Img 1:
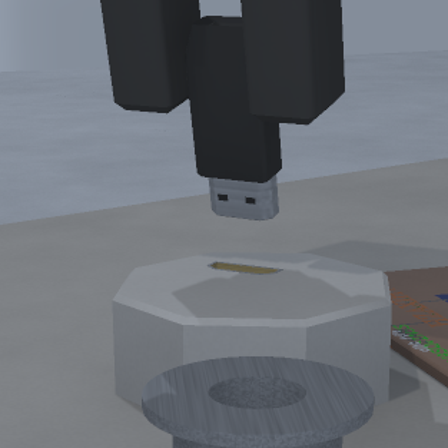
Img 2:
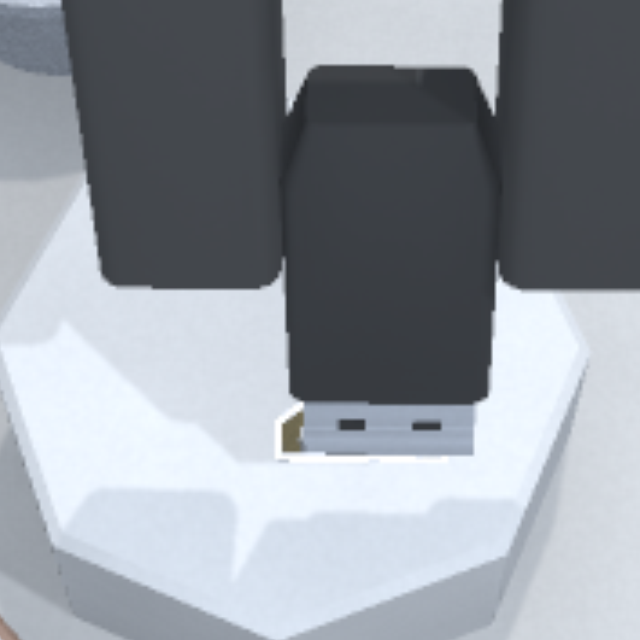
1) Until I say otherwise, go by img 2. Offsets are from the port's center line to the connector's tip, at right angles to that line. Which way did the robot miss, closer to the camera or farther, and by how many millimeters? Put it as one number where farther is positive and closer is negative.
-4.7 mm

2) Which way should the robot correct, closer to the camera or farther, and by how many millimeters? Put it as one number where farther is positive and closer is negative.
+4.7 mm

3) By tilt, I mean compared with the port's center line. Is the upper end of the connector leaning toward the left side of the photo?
Yes

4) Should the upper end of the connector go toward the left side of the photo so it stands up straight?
No

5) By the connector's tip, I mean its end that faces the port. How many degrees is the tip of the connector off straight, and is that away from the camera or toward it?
13°, toward the camera

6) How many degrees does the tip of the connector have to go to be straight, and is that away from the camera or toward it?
13°, away from the camera

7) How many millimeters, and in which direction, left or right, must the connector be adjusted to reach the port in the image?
2.4 mm, left

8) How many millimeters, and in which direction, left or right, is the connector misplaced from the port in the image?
2.4 mm, right

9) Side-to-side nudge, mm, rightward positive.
-2.4 mm
